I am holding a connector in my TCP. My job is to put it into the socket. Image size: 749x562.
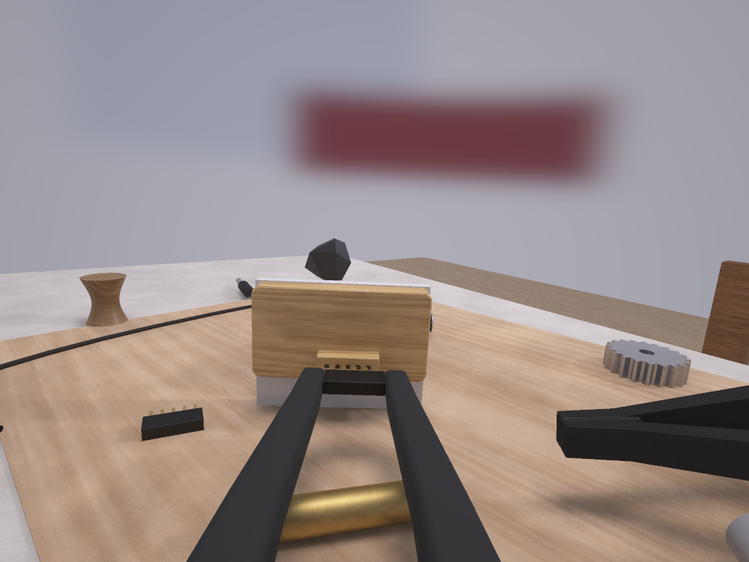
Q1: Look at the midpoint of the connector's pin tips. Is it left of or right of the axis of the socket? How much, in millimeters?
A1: Right, 3.5 mm

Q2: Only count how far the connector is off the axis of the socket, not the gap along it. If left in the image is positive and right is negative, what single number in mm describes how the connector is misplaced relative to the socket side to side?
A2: -3.5 mm

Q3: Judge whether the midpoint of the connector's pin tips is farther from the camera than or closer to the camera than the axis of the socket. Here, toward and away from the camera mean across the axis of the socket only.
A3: Closer

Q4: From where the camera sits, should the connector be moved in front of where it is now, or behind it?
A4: behind

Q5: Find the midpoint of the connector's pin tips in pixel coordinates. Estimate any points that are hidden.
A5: x=355, y=368

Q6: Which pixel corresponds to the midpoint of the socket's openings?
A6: x=347, y=367

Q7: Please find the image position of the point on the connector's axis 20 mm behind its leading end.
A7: x=354, y=387

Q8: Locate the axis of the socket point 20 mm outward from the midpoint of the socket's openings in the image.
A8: x=346, y=385

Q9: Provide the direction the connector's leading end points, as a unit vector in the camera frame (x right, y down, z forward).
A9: [-0.03, -0.21, 0.98]

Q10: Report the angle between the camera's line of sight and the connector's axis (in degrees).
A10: 23.7°

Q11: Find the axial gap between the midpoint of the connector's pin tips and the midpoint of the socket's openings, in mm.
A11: 8.2 mm

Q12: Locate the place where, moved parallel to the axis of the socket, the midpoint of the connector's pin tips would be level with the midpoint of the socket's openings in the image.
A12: x=355, y=361
